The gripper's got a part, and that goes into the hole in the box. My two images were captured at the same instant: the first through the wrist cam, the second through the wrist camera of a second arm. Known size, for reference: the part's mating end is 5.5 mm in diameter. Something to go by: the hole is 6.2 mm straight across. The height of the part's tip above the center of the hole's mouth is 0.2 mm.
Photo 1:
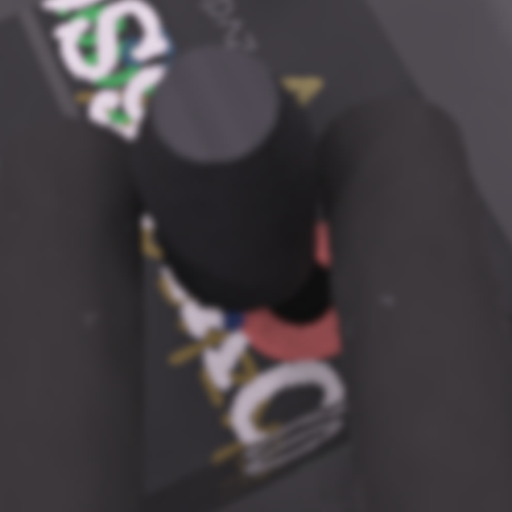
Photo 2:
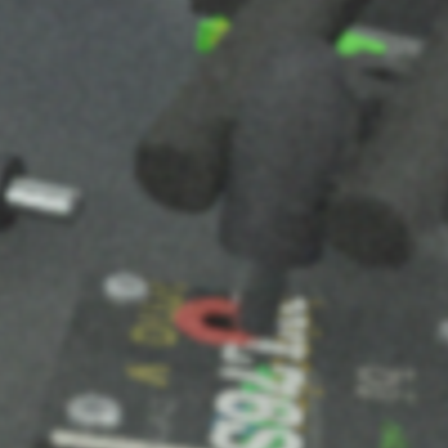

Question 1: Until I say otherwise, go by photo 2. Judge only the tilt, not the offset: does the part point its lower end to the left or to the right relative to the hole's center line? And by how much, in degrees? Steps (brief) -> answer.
Lower end at (253,332)
30 mm back along its center line: (299,87)
If it were straight, that would be at (286,84)
The difference has a component of 13.1 px to the right
At about 9.19 px/mm, that's 13.1 / 9.19 = 1.4 mm
Its tail end leans asin(1.4 / 30) = 3° that way, so its lower end points to the left
So: 3° left
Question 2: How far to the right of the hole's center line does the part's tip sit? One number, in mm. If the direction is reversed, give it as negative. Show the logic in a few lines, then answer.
Lower end at (253,332), hole at (224,322)
Gap along the axis ≈ 0.2 mm
Pushed straight in, it lands at (253,334)
Its miss has a component of 29.8 px to the right
Scale that way ≈ 8.61 px/mm
Offset = 29.8 / 8.61 = 3.5 mm
So: 3.5
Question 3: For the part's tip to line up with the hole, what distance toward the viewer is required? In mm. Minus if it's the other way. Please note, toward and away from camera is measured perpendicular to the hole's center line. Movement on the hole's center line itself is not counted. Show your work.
Photo 2: lower end at (253,332), hole at (224,322)
Photo 1: lower end at (248,282), hole at (299,290)
Let g be the gap along the axis, d the offset away from photo 2's camera, and s the offset to the right in photo 2
s ≈ 3.5 mm
In photo 2 it looks -0.7 mm out along the axis: 0.91 g + 0.41 d = -0.7
In photo 1 it looks 0.4 mm out along the axis: 0.32 g - 0.83 d - 0.45 s = 0.4
Solving: g = 0.3 mm, d = -2.3 mm
So: -2.3
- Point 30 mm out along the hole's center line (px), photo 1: (306,137)
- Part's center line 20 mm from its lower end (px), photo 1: (231,189)
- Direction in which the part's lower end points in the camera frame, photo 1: [0.06, 0.53, 0.85]
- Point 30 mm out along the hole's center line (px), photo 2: (255,76)
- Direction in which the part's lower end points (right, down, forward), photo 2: [-0.09, 0.87, 0.48]
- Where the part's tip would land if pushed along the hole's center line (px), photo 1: (248,283)
